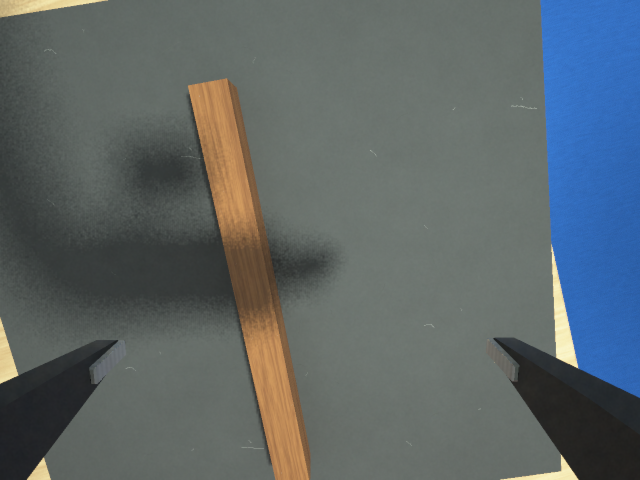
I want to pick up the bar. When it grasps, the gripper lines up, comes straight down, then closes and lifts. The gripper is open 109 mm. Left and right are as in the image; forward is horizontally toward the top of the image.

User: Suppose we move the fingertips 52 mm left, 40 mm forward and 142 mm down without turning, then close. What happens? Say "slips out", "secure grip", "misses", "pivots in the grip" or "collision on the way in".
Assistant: secure grip

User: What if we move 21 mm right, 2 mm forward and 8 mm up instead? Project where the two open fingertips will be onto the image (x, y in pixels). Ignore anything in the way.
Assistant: [187, 353] and [573, 350]

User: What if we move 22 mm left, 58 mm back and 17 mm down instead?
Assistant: [101, 475] and [397, 473]
